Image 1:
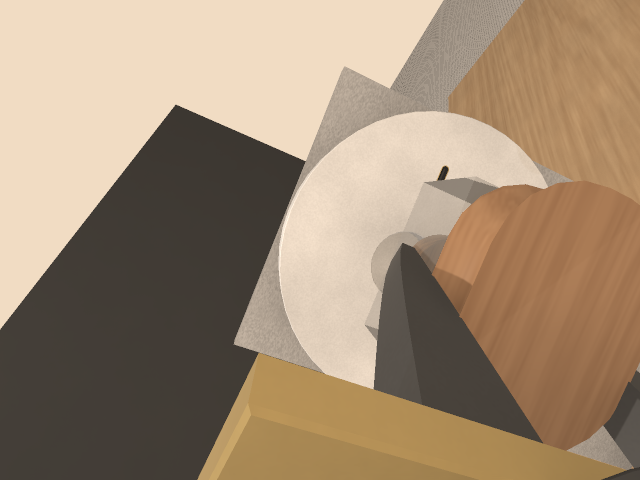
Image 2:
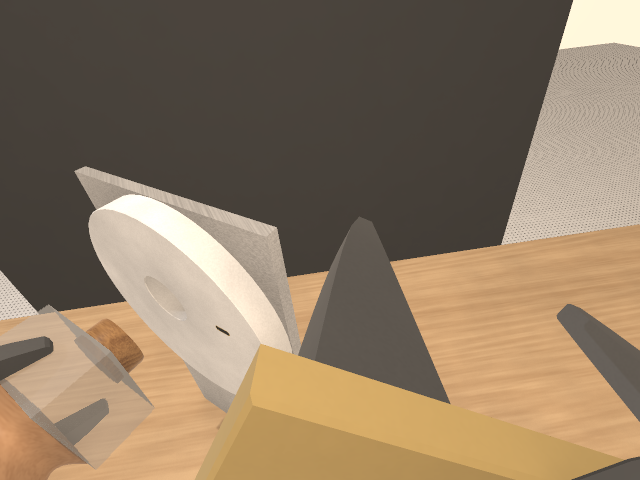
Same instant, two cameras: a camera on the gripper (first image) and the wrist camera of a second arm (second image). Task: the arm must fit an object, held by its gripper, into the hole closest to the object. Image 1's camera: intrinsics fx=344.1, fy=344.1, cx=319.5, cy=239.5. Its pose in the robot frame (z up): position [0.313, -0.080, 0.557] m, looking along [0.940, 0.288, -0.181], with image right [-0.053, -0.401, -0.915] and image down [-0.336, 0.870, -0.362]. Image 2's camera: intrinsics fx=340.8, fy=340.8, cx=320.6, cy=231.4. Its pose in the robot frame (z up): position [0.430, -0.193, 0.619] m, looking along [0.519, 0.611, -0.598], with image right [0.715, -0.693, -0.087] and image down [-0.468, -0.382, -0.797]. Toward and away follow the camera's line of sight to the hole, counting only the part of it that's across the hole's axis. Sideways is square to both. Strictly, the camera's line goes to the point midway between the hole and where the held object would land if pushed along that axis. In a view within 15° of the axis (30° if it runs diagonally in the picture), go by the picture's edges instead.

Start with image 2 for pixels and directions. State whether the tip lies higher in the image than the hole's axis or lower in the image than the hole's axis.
lower
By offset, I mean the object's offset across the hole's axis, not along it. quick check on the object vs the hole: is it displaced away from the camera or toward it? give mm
toward the camera, 2.6 mm
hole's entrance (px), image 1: [404, 266]
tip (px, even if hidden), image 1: [435, 270]
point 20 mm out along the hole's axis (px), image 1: [425, 275]
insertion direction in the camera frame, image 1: [-0.15, -0.11, 0.98]
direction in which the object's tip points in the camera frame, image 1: [-0.15, -0.11, 0.98]
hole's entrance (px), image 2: [165, 299]
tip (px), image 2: [124, 338]
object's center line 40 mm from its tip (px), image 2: [31, 415]
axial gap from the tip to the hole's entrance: 25.6 mm
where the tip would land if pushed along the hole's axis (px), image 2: [169, 301]
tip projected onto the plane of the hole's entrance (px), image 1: [407, 258]
